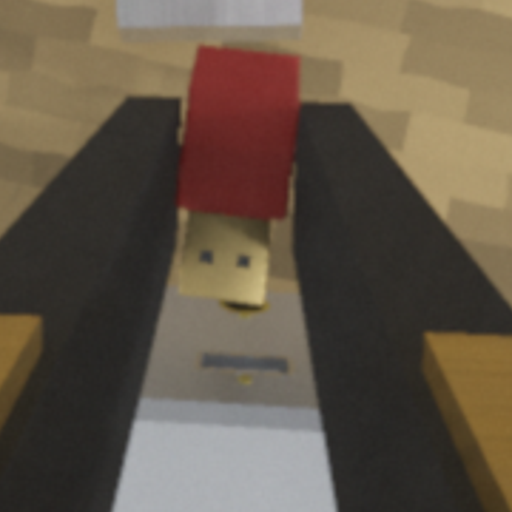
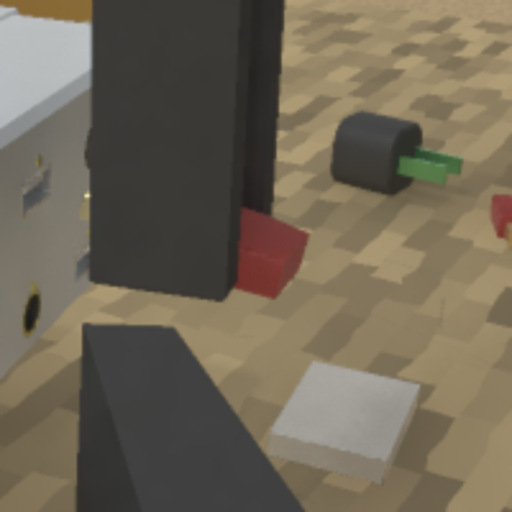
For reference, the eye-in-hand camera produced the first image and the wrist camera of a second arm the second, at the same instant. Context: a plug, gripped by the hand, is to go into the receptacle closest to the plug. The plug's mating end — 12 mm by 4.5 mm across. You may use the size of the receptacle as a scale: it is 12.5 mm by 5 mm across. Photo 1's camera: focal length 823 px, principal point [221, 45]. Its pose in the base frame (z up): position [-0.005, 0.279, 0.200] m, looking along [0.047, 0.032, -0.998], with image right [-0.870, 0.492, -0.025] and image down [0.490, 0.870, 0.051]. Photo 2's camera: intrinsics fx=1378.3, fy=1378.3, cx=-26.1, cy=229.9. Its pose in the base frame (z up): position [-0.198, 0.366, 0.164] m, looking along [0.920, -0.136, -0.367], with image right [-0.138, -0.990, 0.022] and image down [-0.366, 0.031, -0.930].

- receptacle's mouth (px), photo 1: [244, 363]
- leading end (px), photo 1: [220, 297]
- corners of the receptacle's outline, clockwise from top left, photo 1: [201, 353], [287, 358], [289, 374], [200, 368]
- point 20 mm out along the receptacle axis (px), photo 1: [252, 225]
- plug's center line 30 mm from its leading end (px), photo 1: [244, 88]
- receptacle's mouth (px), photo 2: [36, 190]
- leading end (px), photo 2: [94, 195]
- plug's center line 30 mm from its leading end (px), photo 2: [260, 254]
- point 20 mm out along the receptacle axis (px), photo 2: [149, 209]
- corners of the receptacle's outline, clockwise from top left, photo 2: [23, 187], [50, 165], [49, 192], [22, 215]
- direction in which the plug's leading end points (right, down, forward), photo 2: [-0.87, -0.33, 0.37]
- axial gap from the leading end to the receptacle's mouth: 9.1 mm
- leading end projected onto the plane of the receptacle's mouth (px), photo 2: [45, 187]
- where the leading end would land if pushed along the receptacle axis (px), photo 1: [217, 359]

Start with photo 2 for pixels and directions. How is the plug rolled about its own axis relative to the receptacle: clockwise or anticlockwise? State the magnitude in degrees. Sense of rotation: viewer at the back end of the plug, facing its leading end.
0°

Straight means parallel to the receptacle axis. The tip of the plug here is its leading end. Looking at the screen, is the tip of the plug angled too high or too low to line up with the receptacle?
Too high

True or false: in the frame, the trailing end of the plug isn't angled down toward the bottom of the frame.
False

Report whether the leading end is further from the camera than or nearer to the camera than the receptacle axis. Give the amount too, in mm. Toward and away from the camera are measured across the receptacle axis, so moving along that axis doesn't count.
further, 3.9 mm

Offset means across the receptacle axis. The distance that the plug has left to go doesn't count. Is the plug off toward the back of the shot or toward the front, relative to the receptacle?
Toward the back

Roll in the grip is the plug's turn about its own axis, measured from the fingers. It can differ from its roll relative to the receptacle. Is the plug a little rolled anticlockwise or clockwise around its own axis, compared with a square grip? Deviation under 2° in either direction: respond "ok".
ok

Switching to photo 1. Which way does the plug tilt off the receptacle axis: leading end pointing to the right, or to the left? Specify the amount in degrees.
left, 4°

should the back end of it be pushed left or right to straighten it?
left
